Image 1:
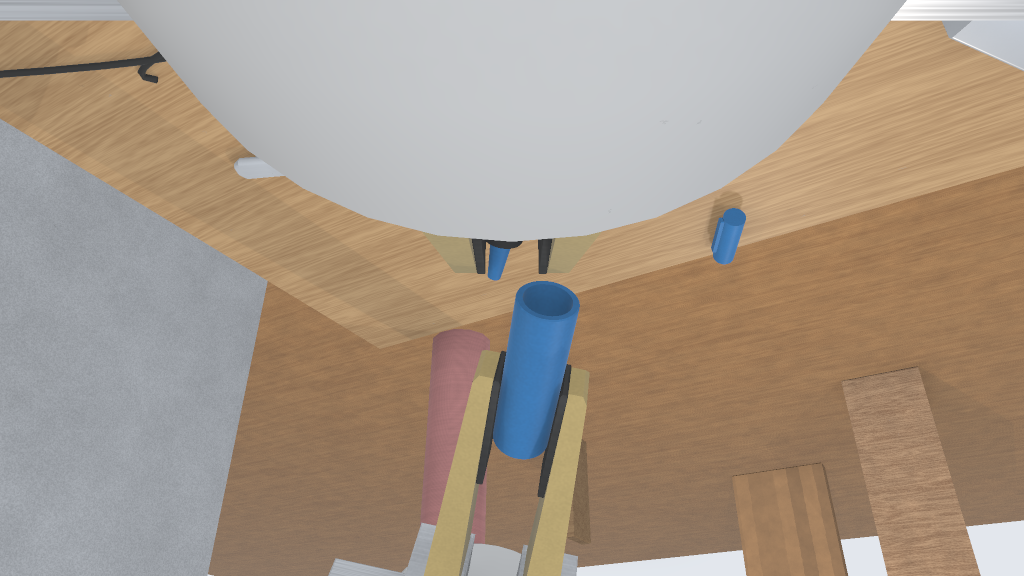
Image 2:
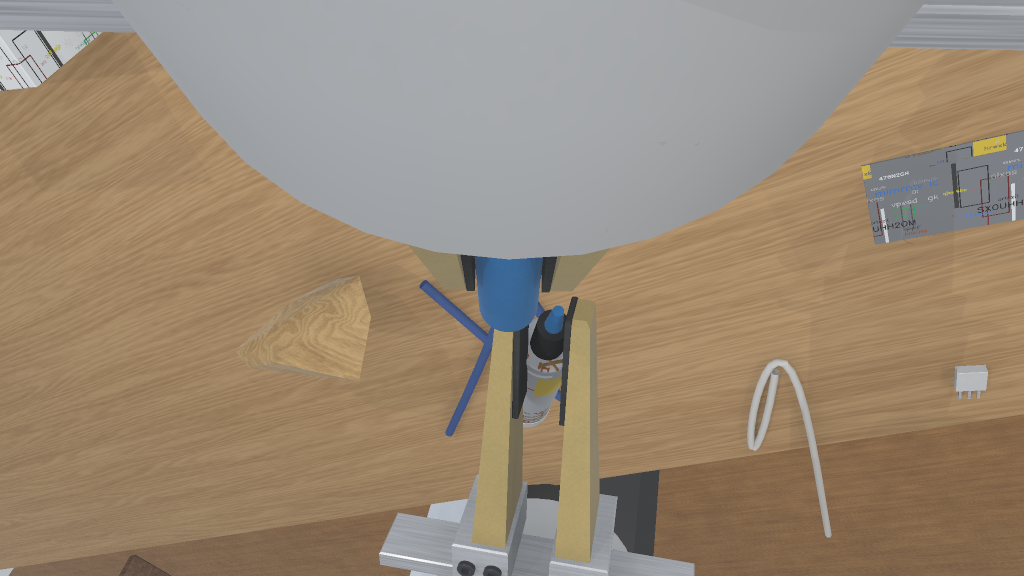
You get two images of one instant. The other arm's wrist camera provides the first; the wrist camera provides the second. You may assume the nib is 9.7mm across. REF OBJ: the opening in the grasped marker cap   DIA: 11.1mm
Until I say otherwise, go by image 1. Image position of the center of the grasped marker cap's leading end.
(547, 299)
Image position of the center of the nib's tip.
(494, 276)
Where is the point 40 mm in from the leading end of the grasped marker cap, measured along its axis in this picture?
(523, 424)
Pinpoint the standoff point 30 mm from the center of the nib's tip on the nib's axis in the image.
(474, 374)
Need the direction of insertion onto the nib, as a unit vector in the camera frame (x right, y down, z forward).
[0.18, -0.77, -0.61]
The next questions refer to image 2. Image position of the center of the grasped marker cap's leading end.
(508, 304)
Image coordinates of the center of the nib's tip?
(558, 310)
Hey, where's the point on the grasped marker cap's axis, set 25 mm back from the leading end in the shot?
(508, 262)
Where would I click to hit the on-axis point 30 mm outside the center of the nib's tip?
(575, 261)
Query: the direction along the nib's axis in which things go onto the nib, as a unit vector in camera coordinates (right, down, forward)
[-0.06, 0.38, 0.92]
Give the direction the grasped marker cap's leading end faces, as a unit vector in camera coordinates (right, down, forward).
[-0.01, 0.37, 0.93]
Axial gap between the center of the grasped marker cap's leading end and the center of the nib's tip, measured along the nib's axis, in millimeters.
3 mm
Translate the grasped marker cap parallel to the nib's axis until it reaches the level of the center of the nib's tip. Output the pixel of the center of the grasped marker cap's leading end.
(507, 308)
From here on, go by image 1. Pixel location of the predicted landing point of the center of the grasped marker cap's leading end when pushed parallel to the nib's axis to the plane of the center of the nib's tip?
(550, 289)
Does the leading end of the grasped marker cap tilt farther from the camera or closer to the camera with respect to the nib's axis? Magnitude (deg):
0 degrees
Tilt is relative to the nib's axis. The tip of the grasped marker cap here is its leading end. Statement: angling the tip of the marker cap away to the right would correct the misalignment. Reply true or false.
true
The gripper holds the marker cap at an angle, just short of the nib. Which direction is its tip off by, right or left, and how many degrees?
Left, 3 degrees
